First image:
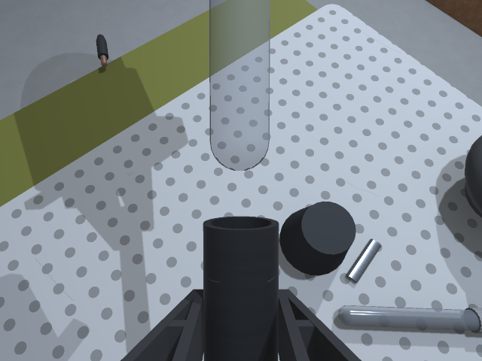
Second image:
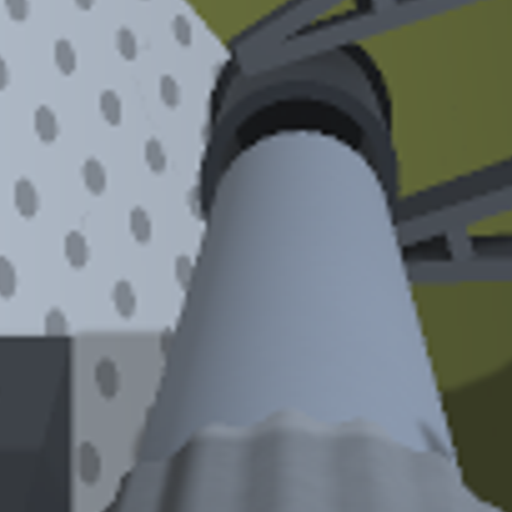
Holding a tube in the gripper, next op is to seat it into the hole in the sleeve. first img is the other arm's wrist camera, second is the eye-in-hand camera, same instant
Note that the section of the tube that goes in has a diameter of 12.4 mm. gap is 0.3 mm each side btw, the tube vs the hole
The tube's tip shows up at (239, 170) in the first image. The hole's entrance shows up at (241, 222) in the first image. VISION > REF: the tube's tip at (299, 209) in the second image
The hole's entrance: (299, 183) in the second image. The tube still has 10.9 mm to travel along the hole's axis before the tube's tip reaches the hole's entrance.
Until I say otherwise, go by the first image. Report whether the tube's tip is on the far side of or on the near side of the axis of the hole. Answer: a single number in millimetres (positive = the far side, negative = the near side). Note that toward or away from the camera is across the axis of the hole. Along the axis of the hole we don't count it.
0
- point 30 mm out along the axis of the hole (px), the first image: (241, 78)
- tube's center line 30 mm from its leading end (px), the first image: (239, 24)
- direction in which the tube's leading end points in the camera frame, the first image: [0.00, 1.00, 0.04]
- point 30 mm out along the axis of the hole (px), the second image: (298, 251)
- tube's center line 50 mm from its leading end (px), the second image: (297, 373)
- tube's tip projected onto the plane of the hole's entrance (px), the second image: (299, 187)
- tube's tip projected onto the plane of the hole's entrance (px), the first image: (239, 222)
